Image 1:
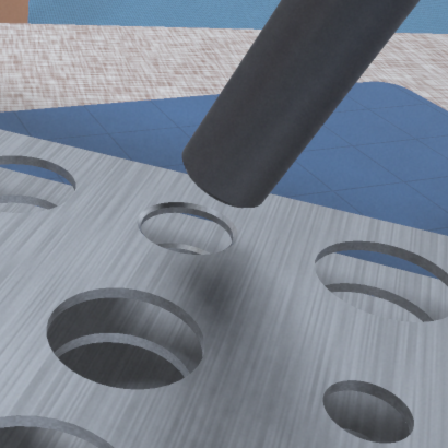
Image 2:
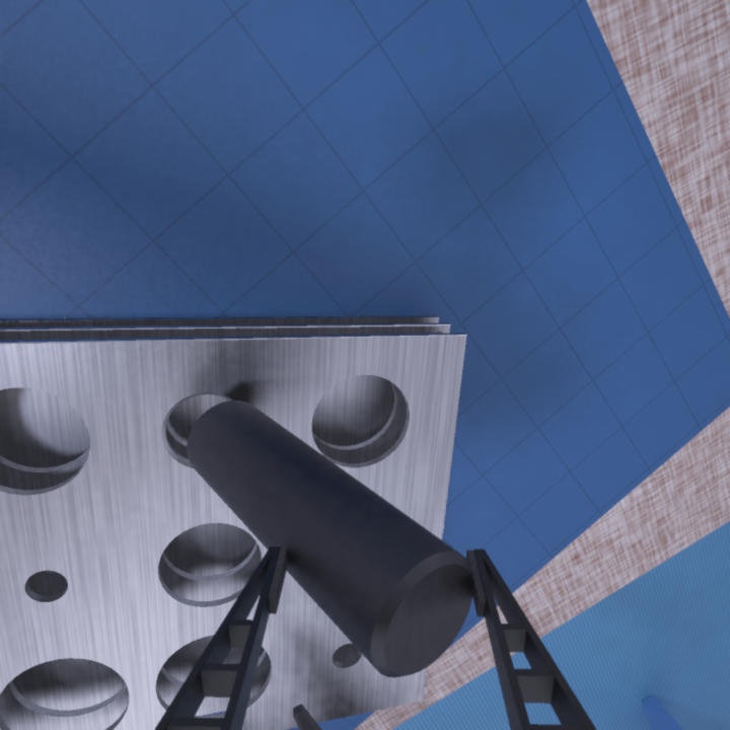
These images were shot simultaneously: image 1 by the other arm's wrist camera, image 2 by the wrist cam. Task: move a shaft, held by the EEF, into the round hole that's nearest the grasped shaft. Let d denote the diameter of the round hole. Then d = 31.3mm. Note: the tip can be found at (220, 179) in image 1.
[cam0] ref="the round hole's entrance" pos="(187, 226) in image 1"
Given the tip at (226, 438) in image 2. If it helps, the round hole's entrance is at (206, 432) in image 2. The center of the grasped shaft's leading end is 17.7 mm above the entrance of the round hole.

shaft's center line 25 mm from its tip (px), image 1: (263, 119)
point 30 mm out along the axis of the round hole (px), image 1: (201, 146)
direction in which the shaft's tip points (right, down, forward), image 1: [-0.39, 0.68, 0.62]
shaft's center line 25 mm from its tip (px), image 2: (256, 465)
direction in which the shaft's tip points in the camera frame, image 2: [-0.60, -0.27, 0.75]
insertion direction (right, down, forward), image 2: [-0.26, -0.32, 0.91]
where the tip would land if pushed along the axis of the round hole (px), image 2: (224, 419)
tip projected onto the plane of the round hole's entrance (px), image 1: (211, 225)

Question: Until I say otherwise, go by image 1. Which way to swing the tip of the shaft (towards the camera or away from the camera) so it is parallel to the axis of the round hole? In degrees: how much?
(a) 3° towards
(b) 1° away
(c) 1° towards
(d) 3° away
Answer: a

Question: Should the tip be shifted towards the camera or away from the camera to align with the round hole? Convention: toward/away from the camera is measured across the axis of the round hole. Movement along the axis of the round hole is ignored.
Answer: towards

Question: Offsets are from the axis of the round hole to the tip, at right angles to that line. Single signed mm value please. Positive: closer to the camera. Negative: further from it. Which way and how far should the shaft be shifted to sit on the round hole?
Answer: 4.1

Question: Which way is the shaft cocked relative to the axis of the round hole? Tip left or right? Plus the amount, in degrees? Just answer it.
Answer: 22° left

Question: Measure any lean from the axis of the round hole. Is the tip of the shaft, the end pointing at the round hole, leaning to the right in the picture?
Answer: No

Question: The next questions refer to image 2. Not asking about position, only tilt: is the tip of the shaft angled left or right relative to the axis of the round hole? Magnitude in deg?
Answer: 22° left

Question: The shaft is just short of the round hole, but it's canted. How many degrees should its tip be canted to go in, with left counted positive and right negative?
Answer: -22°
